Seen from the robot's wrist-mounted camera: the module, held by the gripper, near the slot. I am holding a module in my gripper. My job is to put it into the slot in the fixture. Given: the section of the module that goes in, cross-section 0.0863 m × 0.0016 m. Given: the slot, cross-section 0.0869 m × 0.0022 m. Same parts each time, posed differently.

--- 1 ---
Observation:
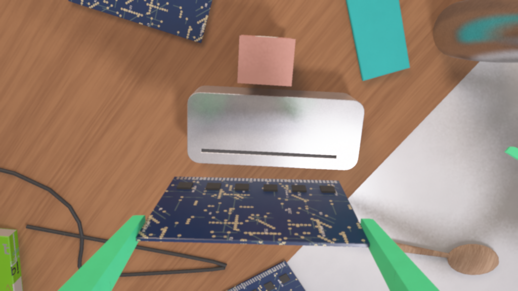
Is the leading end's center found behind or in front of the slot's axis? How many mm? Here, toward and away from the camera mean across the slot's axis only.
1.4 mm in front
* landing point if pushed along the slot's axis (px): [256, 152]

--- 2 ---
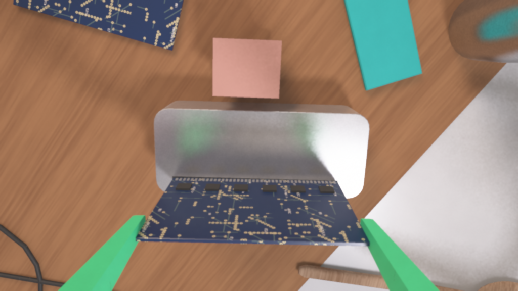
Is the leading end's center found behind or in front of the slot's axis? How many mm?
0.3 mm in front
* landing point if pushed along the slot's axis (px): [255, 180]

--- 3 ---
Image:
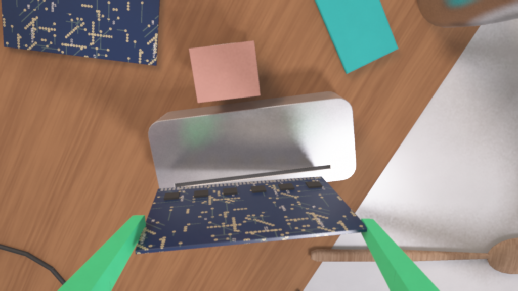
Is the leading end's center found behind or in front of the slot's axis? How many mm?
0.5 mm behind
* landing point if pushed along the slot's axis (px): [242, 176]

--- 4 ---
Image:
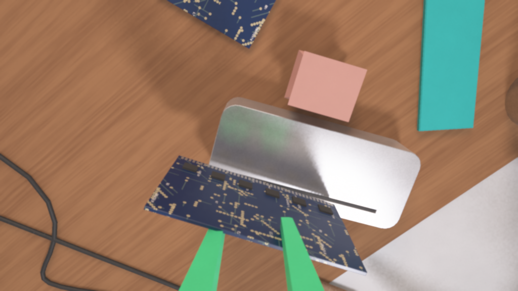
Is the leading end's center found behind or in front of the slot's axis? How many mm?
12.1 mm in front
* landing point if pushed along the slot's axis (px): [257, 178]

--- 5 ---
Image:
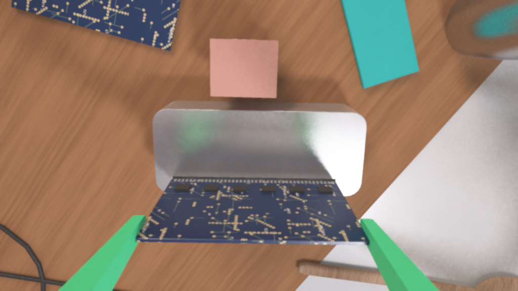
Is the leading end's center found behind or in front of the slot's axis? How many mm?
0.0 mm
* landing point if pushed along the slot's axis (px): [254, 179]

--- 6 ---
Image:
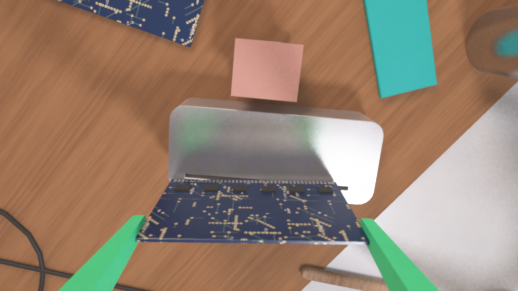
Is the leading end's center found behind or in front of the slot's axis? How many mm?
1.0 mm in front
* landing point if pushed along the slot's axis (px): [254, 180]

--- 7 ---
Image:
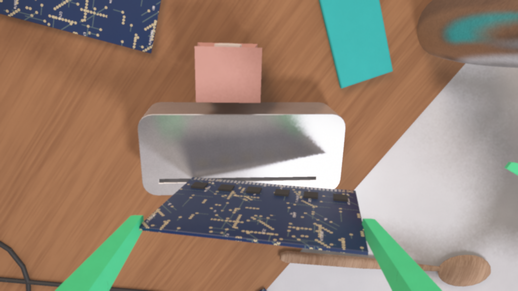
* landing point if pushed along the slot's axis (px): [268, 175]

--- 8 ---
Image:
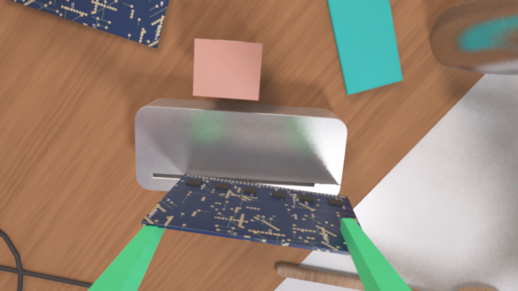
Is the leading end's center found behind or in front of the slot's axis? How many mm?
1.0 mm behind
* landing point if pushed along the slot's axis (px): [265, 183]
